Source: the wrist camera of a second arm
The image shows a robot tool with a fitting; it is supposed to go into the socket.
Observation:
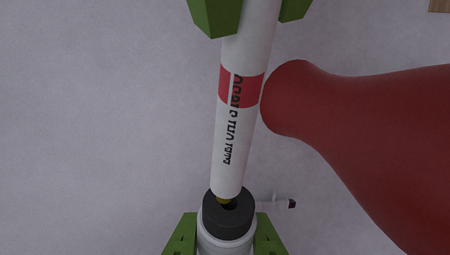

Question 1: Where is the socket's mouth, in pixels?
(228, 202)
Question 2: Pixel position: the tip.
(223, 197)
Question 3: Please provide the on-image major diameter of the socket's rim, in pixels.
17
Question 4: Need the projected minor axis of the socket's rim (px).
15
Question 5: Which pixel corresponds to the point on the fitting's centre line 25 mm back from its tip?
(233, 137)
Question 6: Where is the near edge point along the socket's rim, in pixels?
(228, 210)
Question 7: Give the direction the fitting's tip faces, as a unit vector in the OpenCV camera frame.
[-0.08, 0.68, 0.73]
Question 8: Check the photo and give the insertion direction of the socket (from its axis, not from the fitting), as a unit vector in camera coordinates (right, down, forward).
[-0.06, 0.71, 0.70]
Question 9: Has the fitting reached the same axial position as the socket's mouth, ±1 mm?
yes
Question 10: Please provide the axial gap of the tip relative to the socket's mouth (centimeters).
0.02
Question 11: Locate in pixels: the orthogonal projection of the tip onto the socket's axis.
(229, 202)
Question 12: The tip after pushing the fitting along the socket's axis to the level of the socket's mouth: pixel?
(223, 198)
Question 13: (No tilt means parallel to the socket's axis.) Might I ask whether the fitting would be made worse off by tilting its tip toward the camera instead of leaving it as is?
No
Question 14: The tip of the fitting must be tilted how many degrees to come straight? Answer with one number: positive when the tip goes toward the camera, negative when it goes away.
+2°
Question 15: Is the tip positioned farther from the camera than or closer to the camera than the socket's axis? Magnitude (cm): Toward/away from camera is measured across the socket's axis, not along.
0.12 cm farther
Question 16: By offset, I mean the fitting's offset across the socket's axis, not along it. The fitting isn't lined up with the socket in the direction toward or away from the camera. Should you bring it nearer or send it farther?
Nearer
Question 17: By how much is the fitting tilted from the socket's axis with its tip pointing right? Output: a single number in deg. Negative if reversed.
-1
